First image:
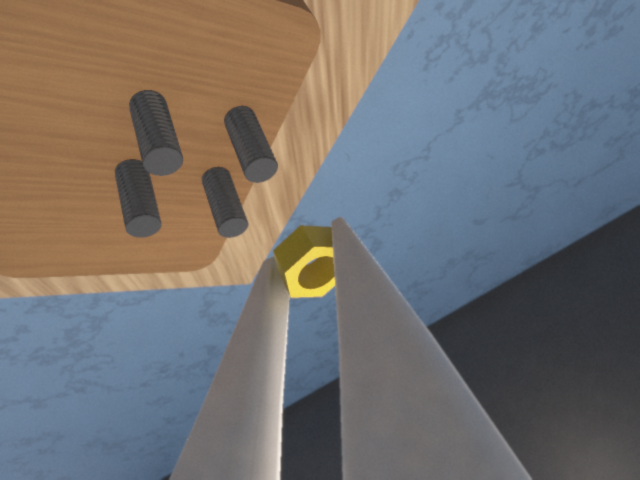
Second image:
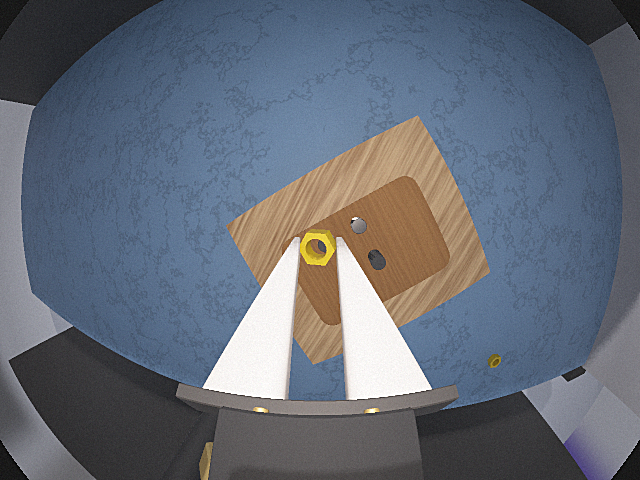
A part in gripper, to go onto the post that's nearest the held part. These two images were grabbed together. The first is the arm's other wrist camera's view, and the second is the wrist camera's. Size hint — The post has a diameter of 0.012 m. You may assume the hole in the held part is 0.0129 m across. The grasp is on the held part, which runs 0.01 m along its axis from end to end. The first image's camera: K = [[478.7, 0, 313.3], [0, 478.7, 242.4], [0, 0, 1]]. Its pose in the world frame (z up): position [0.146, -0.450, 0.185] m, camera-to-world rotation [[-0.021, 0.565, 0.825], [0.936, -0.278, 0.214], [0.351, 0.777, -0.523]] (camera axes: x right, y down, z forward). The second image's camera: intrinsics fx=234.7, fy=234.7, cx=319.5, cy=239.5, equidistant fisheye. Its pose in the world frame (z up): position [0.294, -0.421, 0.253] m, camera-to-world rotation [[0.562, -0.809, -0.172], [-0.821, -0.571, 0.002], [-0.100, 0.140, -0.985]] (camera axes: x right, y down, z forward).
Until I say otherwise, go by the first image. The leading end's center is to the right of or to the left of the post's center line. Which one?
right
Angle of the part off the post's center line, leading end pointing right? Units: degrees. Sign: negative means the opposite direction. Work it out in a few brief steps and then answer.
Leading end at (304, 250)
10 mm back along its center line: (318, 272)
If it were straight, that would be at (316, 277)
The difference has a component of 3.5 px right
At about 3.43 px/mm, that's 3.5 / 3.43 = 1.0 mm
Its rear end leans asin(1.0 / 10) = 6° that way, so its leading end points left
Answer: -6
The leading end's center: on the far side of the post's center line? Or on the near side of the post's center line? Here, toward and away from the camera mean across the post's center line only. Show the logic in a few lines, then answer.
Leading end at (304, 250), post at (261, 171)
Gap along the axis ≈ 31.7 mm
Pushed straight on, it lands at (272, 177)
Its miss has a component of 9.9 px to the far side
Scale that way ≈ 2.0 px/mm
Offset = 9.9 / 2.0 = 5.0 mm
Answer: far side
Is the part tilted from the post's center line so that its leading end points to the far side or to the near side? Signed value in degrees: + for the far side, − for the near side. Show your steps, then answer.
Leading end at (304, 250)
10 mm back along its center line: (318, 272)
If it were straight, that would be at (316, 277)
The difference has a component of 3.0 px to the near side
At about 1.61 px/mm, that's 3.0 / 1.61 = 1.9 mm
Its rear end leans asin(1.9 / 10) = 11° that way, so its leading end points to the far side
Answer: 11
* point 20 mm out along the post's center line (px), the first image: (280, 216)
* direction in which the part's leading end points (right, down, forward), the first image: [-0.40, -0.63, 0.67]
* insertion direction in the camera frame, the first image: [-0.35, -0.78, 0.52]
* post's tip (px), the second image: (325, 245)
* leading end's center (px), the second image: (320, 244)
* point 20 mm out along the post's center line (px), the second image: (323, 249)
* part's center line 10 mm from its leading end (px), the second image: (316, 249)
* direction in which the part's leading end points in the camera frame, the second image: [0.26, -0.27, 0.93]
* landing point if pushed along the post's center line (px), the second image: (324, 237)
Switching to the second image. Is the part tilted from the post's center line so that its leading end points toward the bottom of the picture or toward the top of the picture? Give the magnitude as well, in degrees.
8 deg up
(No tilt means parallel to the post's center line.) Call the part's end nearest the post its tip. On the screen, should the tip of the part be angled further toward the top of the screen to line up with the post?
No
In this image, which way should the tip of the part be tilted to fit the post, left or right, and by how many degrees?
Left, 9 degrees
